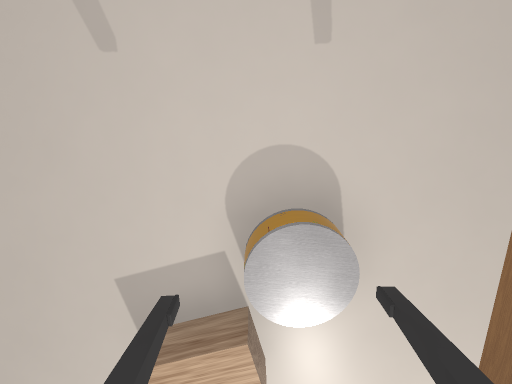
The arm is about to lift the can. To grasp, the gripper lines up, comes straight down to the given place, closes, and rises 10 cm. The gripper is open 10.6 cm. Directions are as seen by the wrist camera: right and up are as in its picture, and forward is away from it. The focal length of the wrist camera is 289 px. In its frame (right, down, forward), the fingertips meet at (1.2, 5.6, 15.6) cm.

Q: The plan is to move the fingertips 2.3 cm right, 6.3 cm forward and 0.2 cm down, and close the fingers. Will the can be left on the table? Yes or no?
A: No
